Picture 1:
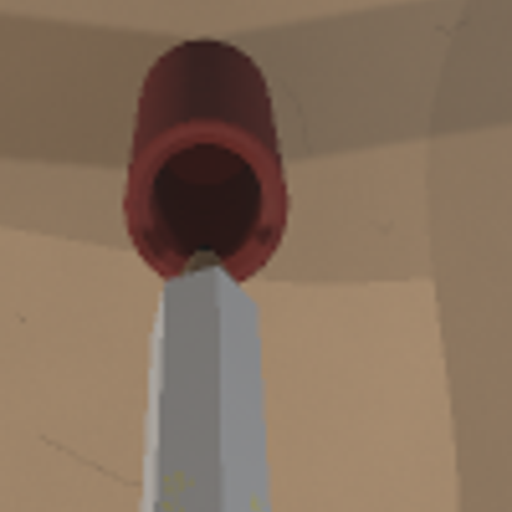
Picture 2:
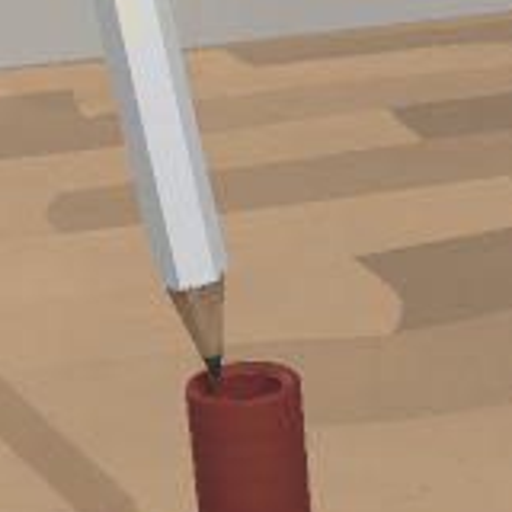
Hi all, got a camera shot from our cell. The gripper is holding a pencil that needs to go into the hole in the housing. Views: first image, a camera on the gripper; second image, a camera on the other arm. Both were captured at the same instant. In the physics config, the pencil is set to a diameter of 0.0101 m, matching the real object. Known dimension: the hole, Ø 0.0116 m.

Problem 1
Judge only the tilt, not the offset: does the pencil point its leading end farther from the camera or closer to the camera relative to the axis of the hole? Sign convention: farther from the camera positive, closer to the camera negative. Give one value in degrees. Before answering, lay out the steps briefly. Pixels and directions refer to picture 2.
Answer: If it were straight, the pencil would be seen about 69° from end-on
It's seen about 66° from end-on
Its rear end leans 69 - 66 = 3° closer to the camera, so its leading end points farther from the camera
=> +3
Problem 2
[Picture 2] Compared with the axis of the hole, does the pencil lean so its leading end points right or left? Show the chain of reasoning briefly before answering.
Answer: Leading end at (217, 377)
50 mm back along its center line: (140, 41)
If it were straight, that would be at (185, 31)
The difference has a component of 45.8 px left
At about 7.42 px/mm, that's 45.8 / 7.42 = 6.2 mm
Its rear end leans asin(6.2 / 50) = 7° that way, so its leading end points right
=> right
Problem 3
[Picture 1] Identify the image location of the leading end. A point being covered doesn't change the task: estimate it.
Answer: (204, 248)
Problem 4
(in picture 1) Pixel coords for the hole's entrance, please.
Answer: (206, 205)
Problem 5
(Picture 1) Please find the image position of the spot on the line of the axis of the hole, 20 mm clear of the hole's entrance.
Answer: (207, 260)
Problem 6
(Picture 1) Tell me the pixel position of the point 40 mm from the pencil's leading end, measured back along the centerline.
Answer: (204, 453)
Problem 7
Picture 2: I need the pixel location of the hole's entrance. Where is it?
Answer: (242, 380)
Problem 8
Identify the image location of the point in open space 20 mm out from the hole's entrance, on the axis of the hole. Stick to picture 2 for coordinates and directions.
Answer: (230, 248)
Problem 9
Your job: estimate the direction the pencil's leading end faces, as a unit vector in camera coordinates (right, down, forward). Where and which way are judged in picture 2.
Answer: [0.19, 0.96, 0.19]
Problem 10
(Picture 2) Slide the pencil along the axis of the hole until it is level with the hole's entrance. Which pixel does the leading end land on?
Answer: (218, 386)
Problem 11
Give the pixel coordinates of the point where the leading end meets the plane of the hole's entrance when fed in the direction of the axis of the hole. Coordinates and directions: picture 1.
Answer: (204, 245)
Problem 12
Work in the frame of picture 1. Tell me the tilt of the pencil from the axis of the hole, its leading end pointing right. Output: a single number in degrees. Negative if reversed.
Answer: 0
